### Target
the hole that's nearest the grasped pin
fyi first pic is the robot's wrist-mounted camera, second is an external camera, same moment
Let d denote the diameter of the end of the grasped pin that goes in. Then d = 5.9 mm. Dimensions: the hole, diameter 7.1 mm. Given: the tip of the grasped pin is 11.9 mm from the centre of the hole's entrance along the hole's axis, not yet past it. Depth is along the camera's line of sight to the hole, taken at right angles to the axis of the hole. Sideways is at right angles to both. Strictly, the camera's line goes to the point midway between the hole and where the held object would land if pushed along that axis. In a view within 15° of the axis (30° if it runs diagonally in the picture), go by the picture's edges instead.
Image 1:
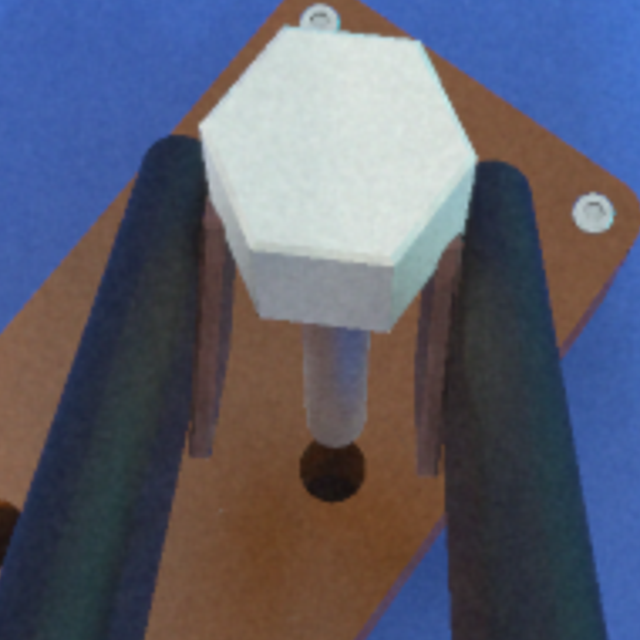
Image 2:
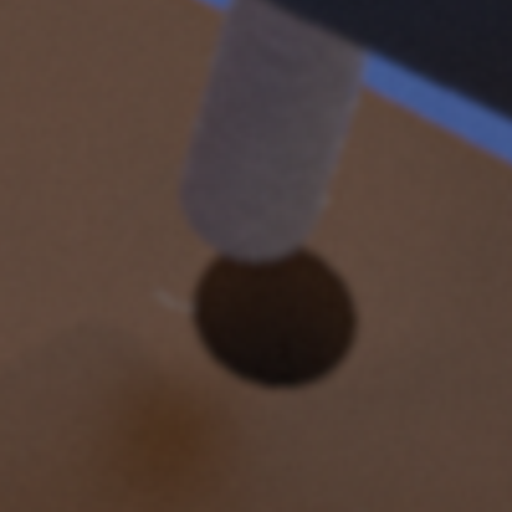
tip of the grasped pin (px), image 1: (335, 417)
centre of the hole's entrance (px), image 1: (332, 468)
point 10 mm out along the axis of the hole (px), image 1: (334, 449)
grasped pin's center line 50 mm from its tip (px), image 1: (336, 261)
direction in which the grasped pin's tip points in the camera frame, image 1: [-0.01, 0.46, 0.89]
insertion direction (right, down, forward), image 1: [-0.03, 0.44, 0.90]
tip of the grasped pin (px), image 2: (250, 195)
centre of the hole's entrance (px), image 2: (274, 314)
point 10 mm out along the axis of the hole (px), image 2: (310, 213)
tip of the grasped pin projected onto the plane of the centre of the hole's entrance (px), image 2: (209, 316)
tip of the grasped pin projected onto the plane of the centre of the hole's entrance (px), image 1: (333, 441)
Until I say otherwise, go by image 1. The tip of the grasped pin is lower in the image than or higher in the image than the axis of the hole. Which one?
higher
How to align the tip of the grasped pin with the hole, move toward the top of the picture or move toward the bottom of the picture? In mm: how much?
down, 2.8 mm
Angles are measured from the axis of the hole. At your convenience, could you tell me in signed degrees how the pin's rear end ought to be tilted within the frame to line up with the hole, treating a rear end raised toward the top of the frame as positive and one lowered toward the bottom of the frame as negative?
-1.5°
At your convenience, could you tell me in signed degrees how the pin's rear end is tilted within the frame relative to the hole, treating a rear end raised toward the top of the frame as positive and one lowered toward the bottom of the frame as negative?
+1.5°
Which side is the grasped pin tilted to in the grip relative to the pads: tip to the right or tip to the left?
right
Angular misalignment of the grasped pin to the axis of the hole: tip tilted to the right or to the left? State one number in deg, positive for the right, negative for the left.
+0.8
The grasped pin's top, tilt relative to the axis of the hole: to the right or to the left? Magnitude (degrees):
left, 0.8°
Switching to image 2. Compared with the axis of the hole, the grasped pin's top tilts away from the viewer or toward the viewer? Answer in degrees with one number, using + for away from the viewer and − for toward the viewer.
-1.4
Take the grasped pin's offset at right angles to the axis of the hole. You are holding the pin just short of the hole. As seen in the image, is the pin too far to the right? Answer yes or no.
No
